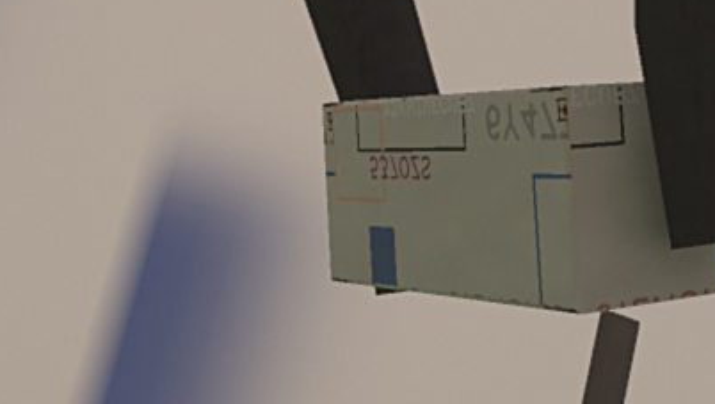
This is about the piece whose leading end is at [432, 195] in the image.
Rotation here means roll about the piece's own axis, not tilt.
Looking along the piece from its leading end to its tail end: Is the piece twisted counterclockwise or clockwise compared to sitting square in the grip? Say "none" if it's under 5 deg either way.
Clockwise
